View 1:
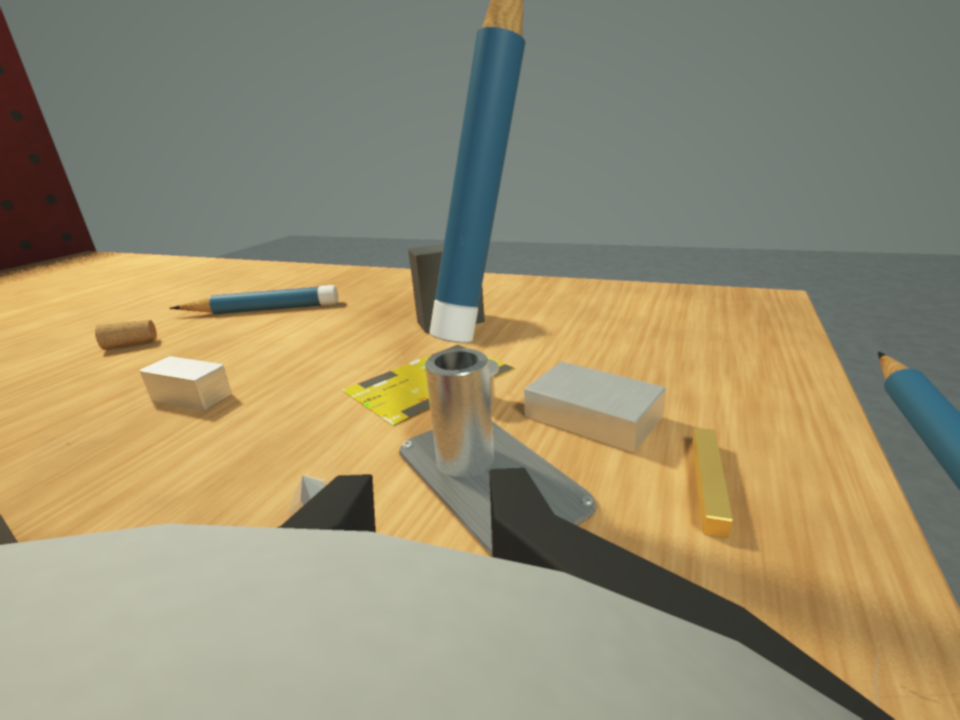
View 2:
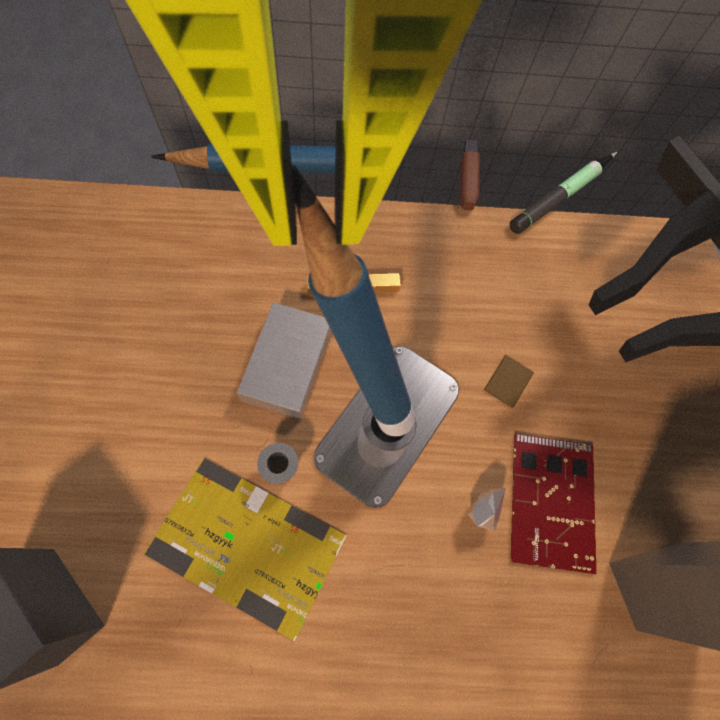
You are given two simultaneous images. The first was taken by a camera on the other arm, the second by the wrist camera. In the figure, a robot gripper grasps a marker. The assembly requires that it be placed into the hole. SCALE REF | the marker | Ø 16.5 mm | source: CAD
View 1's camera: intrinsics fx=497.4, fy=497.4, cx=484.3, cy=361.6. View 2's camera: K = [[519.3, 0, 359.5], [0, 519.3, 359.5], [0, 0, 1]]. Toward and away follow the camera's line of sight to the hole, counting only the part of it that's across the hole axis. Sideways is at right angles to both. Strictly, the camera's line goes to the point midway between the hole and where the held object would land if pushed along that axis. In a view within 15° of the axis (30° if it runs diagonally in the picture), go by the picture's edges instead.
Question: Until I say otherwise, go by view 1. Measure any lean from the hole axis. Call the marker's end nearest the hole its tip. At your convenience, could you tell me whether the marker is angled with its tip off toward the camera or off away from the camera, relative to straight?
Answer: Toward

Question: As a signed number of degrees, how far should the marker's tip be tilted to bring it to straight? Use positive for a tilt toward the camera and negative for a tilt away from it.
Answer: -11°

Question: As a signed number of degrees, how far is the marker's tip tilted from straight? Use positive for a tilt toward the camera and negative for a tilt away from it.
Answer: +11°

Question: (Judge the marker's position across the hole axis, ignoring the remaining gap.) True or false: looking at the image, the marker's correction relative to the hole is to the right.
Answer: True

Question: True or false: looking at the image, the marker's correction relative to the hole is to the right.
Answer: True

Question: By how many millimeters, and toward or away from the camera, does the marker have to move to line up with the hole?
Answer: 1.7 mm away from the camera.

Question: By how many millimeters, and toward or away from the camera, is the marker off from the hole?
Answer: 1.7 mm toward the camera.

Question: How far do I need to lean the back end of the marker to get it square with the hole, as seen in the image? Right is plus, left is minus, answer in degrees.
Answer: -15°
